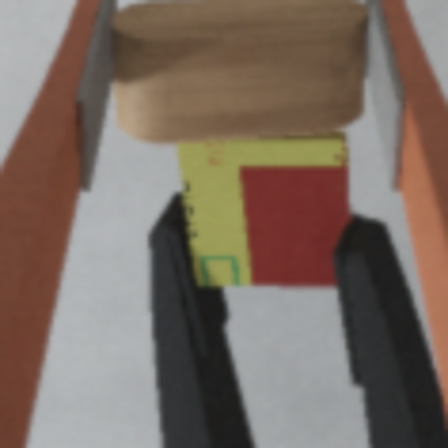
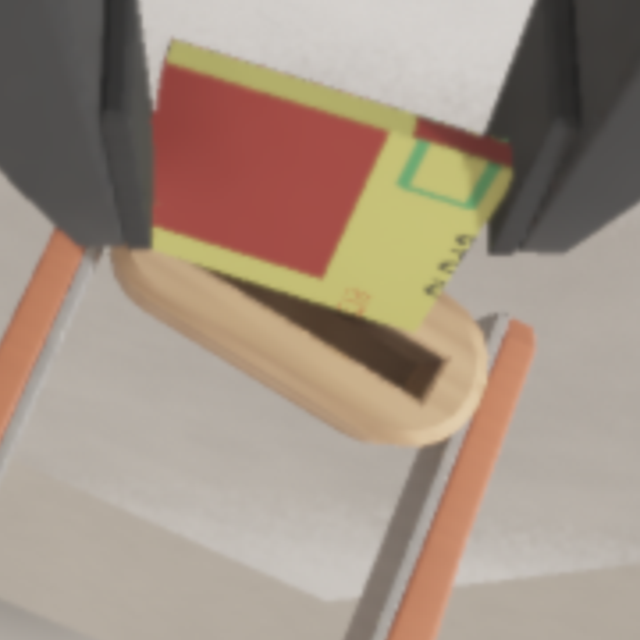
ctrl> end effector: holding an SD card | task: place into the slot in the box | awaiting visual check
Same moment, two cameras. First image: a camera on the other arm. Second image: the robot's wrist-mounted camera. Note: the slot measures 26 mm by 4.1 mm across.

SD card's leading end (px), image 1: [261, 135]
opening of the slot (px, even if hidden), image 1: [242, 120]
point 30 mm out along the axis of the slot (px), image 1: [243, 299]
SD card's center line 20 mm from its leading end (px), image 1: [269, 230]
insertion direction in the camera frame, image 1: [0.00, -0.92, -0.39]
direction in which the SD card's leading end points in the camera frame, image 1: [-0.08, -0.78, -0.62]
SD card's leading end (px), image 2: [275, 276]
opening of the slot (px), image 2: [297, 297]
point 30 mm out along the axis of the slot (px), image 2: [351, 265]
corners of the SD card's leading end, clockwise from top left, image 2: [138, 220], [420, 310], [414, 333], [130, 243]
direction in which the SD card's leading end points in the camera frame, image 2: [-0.09, 0.44, 0.89]
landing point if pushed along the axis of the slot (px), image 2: [272, 279]
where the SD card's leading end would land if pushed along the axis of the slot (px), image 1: [261, 119]
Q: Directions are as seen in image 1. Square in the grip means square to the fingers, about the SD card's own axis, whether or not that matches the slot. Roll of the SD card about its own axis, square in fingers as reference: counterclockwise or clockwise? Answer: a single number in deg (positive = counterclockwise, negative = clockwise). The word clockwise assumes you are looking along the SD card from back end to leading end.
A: -15
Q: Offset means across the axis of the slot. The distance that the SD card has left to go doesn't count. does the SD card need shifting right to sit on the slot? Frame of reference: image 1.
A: no
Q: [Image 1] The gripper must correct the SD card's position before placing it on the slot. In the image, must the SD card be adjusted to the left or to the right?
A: To the left
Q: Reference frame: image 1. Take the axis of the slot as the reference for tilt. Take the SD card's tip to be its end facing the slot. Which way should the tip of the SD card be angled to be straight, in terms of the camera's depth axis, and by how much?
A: Away from the camera, 16°
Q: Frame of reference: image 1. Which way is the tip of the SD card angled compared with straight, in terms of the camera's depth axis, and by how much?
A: Toward the camera, 16°
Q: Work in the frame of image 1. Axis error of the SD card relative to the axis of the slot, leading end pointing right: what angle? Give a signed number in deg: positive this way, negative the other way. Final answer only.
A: -4
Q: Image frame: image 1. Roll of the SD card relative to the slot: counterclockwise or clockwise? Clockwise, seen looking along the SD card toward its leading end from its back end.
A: counterclockwise
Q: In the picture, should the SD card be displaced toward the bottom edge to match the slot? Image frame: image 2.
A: Yes
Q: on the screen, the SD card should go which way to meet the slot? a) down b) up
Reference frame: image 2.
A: a
